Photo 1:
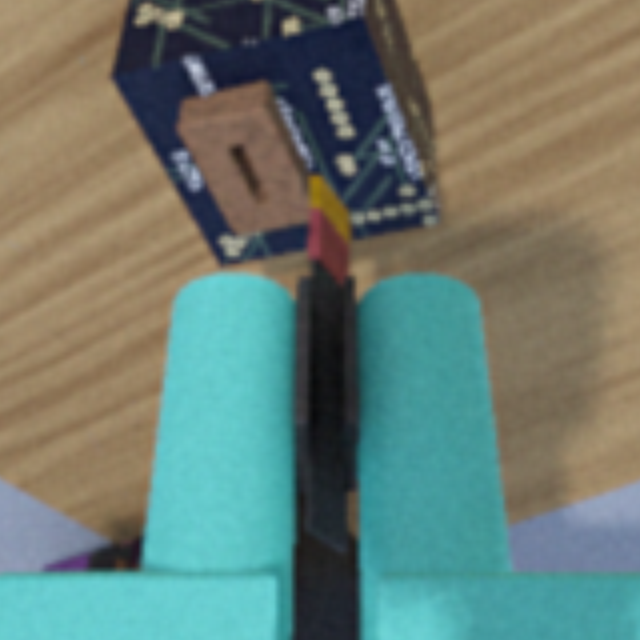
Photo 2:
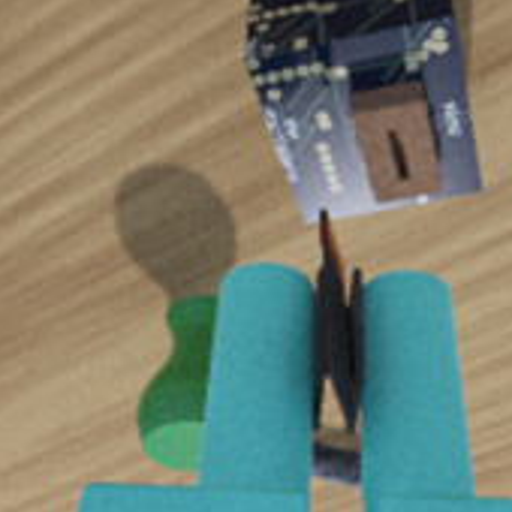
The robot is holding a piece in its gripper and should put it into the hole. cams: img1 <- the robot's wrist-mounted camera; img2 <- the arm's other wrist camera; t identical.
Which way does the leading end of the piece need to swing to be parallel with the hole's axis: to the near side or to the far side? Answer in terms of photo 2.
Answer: near side

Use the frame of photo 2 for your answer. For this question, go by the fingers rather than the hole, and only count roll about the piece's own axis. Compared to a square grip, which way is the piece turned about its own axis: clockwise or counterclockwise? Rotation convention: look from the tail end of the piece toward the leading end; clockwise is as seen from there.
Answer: counterclockwise

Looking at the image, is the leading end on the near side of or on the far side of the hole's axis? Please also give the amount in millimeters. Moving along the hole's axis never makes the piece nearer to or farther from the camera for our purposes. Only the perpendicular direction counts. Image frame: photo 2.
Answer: 5.8 mm to the far side

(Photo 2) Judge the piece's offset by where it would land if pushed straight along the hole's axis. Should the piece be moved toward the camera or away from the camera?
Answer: toward the camera

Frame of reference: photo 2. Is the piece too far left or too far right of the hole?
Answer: left

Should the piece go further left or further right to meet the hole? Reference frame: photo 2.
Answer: right
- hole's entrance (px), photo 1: (249,176)
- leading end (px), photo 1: (331,196)
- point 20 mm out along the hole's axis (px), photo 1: (237,302)
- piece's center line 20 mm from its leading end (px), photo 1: (329,364)
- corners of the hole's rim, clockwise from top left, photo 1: (227,148), (241,145), (270,203), (257,206)
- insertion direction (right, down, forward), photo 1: [0.02, -0.70, 0.71]
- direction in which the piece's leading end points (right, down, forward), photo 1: [0.01, -0.87, 0.50]
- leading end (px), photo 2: (331,235)
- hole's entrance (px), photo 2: (398,156)
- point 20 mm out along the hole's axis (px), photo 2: (409,249)
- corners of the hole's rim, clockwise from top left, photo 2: (387,132), (398,130), (410,178), (399,180)
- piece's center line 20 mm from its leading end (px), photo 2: (336,312)
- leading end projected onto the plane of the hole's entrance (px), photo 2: (330,188)
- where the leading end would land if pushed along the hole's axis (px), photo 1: (332,133)

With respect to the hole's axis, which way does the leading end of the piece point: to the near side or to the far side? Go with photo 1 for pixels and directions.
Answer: near side

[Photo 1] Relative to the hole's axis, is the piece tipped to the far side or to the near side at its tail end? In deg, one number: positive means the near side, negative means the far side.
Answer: -15

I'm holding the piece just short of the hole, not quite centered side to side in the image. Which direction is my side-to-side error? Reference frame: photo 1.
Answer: Rightward.

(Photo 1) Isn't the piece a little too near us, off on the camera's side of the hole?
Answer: Yes

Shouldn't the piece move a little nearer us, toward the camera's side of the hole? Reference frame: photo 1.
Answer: No
